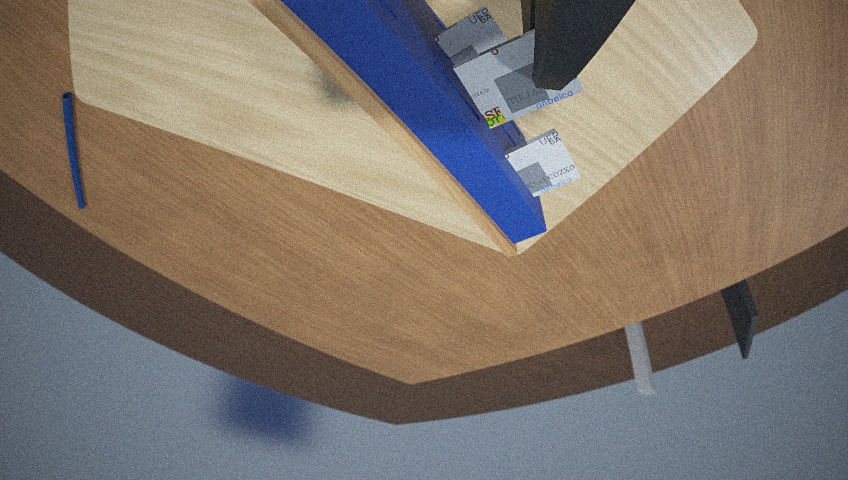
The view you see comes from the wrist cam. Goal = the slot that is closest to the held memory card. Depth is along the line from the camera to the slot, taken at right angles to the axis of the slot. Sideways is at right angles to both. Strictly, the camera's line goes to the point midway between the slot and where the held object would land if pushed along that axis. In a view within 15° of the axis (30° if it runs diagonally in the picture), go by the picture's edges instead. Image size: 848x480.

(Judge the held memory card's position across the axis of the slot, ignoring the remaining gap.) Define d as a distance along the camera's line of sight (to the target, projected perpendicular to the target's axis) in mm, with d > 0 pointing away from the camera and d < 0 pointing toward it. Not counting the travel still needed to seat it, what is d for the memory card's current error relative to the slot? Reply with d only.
2.2

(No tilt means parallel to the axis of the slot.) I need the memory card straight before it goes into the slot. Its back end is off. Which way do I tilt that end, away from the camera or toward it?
Toward the camera.

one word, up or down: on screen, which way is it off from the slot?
down

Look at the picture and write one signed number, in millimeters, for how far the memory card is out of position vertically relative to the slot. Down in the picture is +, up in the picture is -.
+4.1 mm

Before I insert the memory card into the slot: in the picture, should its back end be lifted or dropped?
Lifted
